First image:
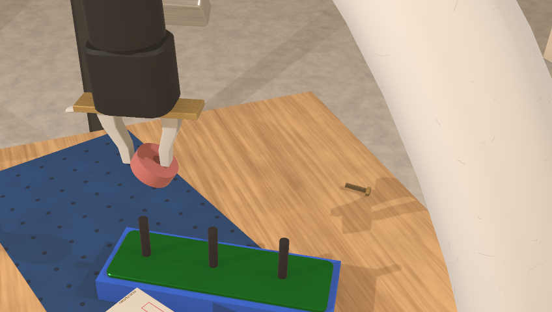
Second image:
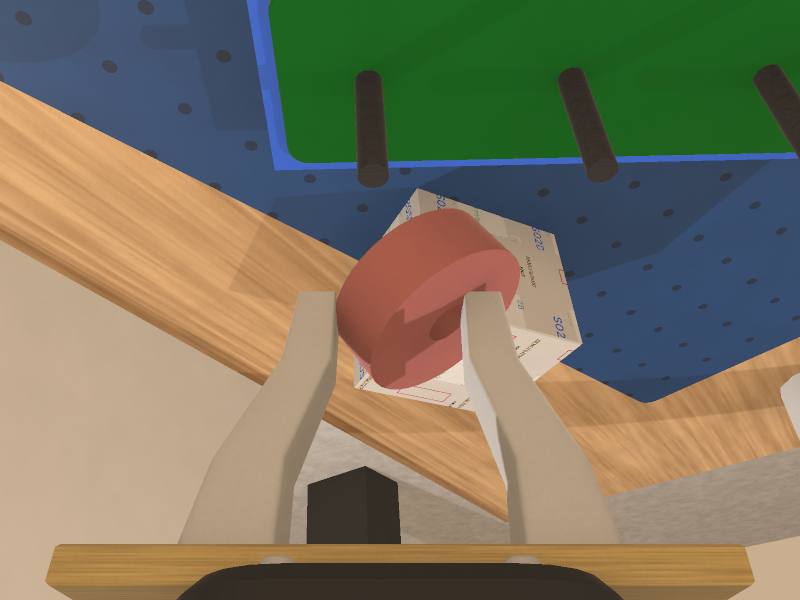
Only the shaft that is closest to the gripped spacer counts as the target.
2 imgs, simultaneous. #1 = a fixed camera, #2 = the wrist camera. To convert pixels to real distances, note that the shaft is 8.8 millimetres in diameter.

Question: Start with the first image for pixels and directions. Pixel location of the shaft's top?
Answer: (143, 218)
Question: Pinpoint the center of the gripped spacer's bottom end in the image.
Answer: (150, 170)
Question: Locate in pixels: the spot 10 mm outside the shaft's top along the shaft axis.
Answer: (142, 210)
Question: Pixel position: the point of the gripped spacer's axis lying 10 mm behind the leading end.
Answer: (156, 163)
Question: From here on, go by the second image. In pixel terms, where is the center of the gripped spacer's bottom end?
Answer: (409, 280)
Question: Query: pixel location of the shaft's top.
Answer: (373, 176)
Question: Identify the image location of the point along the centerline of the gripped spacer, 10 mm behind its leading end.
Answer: (436, 310)
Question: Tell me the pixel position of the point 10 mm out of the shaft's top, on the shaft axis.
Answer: (374, 202)
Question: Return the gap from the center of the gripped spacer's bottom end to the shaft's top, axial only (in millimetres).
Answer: 47 mm
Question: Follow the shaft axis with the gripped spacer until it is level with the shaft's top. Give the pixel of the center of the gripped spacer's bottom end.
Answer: (397, 141)
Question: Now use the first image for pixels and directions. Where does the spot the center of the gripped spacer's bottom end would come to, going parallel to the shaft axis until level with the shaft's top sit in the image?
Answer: (154, 211)
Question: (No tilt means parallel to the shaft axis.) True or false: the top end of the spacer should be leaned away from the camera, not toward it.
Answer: True
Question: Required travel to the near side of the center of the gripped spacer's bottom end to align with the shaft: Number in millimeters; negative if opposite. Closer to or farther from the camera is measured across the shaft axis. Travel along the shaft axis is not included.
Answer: +9
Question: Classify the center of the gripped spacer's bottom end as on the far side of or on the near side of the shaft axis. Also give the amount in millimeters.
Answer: far side, 9 mm
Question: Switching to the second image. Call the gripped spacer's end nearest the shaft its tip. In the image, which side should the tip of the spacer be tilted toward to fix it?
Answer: Right
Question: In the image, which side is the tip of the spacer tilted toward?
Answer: Left
